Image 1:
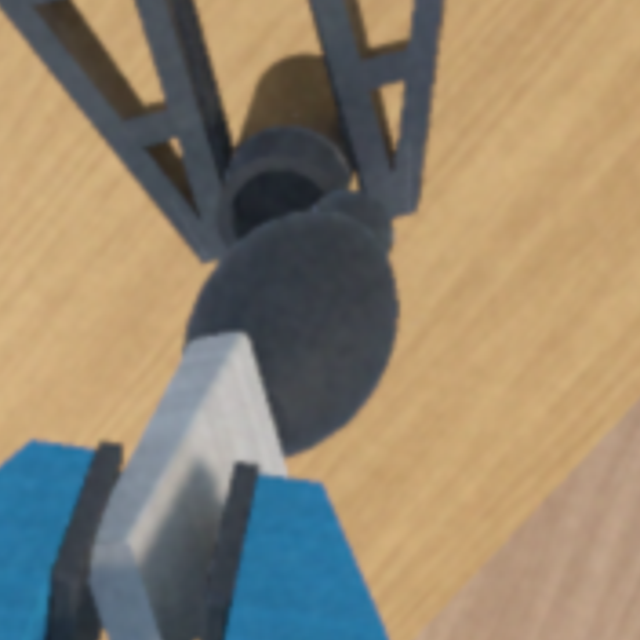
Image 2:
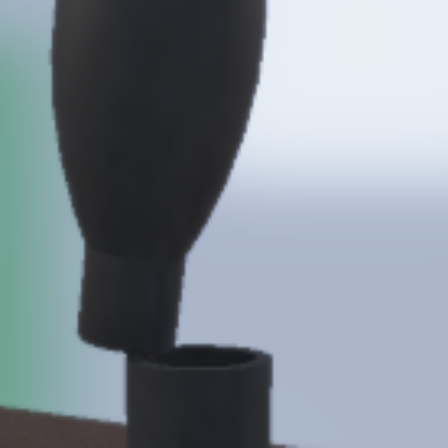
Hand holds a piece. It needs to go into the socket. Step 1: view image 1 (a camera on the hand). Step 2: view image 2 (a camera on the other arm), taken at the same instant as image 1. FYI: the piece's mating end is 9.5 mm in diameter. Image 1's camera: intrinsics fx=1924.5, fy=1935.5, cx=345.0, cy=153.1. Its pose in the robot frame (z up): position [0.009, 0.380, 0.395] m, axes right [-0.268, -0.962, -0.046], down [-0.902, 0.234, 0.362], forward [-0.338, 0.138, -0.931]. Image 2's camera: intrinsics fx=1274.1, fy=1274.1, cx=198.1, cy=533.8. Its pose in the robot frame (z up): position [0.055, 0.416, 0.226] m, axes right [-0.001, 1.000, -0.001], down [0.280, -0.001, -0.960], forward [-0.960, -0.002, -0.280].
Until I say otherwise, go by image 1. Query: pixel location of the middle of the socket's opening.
x=280, y=217

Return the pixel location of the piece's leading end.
x=351, y=231

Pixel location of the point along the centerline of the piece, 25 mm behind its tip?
x=298, y=320

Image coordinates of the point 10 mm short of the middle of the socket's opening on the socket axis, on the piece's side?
x=272, y=253

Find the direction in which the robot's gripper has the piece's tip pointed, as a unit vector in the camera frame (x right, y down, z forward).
[0.20, -0.29, 0.94]

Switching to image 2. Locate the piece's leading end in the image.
x=126, y=341

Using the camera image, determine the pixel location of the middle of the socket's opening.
x=198, y=356

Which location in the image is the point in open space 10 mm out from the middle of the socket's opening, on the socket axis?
x=198, y=247

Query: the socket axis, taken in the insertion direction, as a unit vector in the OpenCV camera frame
[0.00, 0.95, 0.31]

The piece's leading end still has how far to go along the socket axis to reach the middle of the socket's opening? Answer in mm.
1 mm

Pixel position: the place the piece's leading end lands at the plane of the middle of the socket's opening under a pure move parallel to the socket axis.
x=126, y=351

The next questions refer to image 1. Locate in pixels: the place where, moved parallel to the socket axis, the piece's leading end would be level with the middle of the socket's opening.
x=351, y=227

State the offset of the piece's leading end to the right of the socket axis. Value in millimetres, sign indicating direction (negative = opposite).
8

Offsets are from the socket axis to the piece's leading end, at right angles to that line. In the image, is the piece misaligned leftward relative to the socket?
No

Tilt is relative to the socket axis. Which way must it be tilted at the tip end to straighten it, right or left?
left

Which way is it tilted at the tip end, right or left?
right

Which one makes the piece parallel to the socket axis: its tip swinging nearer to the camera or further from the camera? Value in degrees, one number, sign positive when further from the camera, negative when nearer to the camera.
-1

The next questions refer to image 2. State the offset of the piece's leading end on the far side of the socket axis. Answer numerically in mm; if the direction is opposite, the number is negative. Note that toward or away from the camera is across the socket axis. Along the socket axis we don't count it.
3

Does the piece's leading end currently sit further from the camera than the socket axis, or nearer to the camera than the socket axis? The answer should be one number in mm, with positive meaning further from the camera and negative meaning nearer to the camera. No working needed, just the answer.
3
